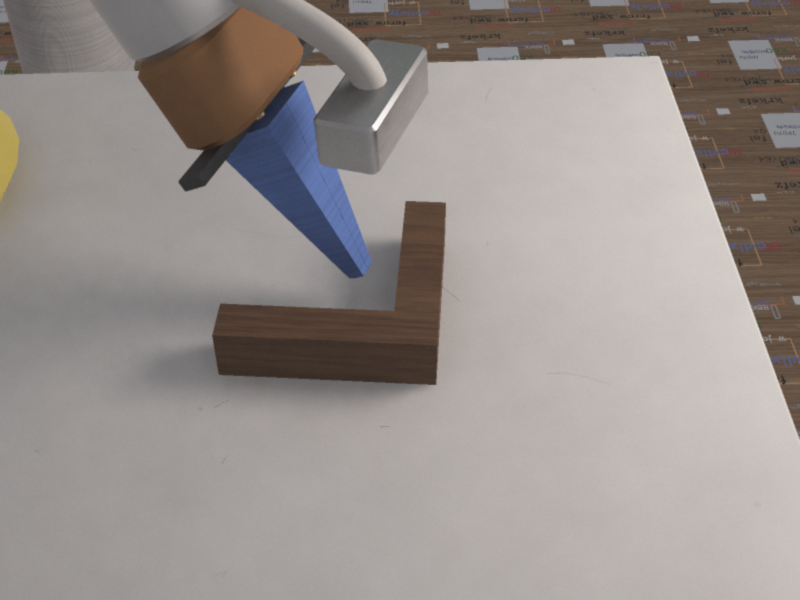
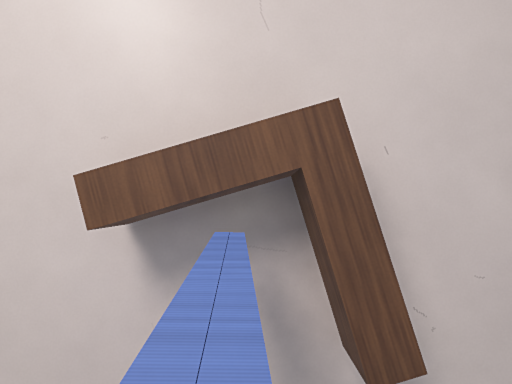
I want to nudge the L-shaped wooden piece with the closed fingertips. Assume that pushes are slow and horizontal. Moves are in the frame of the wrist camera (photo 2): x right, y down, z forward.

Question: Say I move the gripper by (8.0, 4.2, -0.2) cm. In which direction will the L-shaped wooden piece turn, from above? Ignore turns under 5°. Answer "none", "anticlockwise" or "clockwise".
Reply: anticlockwise

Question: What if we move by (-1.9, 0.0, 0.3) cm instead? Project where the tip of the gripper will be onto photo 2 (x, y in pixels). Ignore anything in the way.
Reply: (182, 237)
